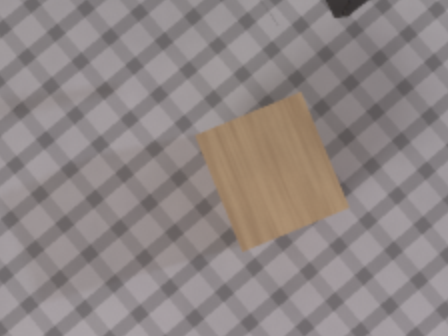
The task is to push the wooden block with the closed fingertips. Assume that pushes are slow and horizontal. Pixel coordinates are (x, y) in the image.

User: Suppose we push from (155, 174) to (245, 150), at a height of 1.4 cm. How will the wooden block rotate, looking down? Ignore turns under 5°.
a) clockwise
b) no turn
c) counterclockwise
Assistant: a
